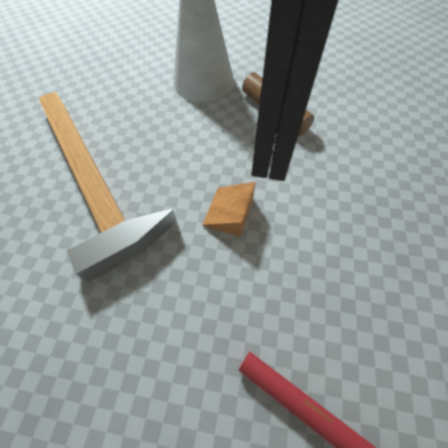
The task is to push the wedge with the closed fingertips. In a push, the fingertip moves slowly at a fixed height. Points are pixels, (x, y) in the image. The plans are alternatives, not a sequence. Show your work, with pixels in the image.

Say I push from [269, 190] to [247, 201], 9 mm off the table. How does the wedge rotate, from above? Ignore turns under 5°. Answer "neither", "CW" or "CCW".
Center of mass: [233, 208]
The line of the push goes through the center of mass.
The fingertip meets that side 49° from head-on, so it slides along it, and the force ends up right of the center of mass.
That turns it counterclockwise.
Answer: CCW

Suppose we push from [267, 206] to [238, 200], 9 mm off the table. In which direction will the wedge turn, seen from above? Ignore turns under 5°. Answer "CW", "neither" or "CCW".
Center of mass: [233, 208]
Looking along the push, its line passes 10 mm right of the center of mass.
Pushing on the right turns it counterclockwise.
Answer: CCW

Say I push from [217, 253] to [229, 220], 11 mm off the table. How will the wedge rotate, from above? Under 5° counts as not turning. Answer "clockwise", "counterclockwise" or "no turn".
Center of mass: [233, 208]
The line of the push goes through the center of mass.
That leaves almost no lever to turn it.
Answer: no turn
